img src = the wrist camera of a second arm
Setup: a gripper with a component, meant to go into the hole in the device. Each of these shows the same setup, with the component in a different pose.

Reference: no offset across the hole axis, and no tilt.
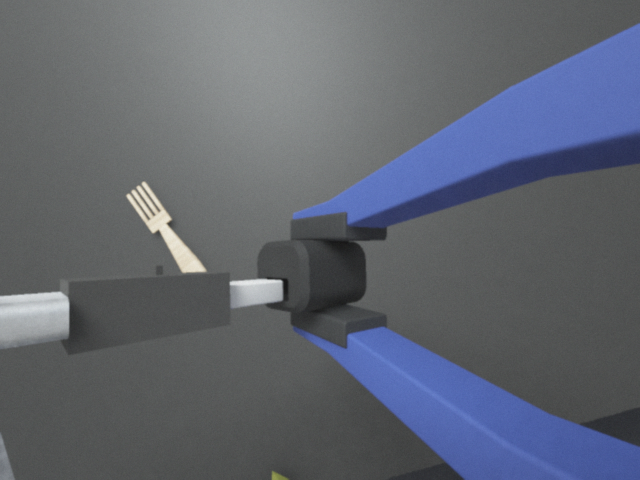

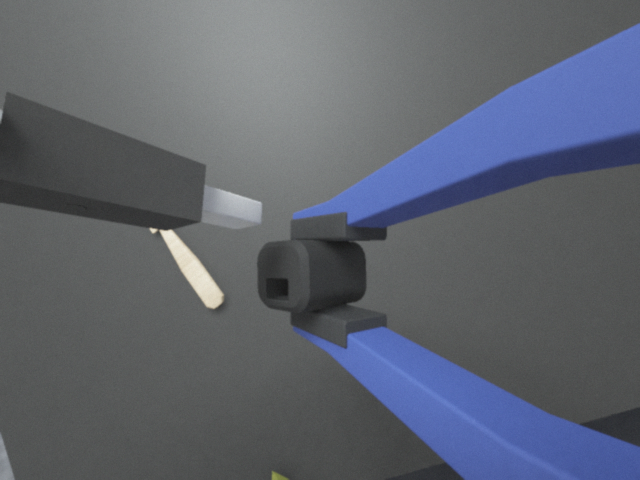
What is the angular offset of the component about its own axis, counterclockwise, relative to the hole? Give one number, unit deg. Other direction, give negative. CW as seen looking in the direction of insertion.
3
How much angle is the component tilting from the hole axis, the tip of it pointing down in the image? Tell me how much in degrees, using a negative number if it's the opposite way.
7
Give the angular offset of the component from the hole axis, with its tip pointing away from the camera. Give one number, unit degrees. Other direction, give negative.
6
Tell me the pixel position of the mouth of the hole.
[276, 289]
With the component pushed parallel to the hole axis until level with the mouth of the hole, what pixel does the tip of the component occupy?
[282, 219]

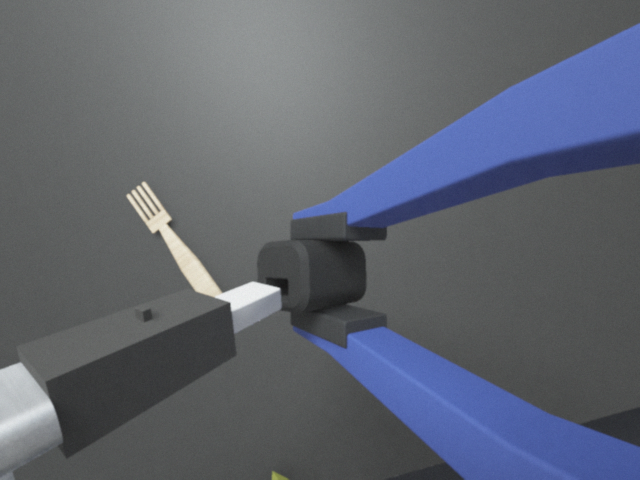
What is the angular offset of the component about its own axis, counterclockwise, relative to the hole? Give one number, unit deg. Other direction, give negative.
-9
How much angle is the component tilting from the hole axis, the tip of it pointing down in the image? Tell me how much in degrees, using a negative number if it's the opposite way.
-14
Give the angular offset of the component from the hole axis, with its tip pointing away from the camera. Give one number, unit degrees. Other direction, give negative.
7
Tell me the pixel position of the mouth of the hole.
[276, 289]
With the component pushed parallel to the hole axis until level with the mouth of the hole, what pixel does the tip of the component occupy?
[286, 292]
